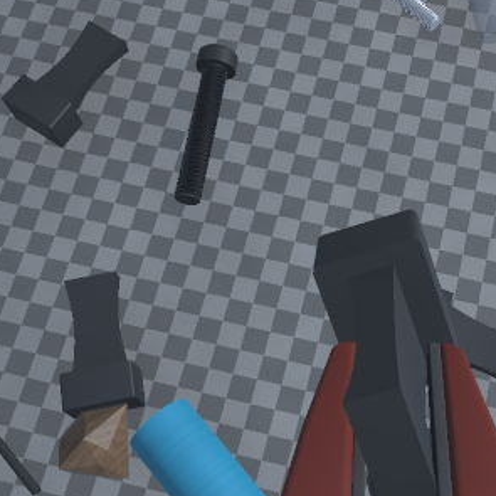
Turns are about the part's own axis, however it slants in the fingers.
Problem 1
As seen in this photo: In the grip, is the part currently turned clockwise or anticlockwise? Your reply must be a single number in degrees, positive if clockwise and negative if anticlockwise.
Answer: -19
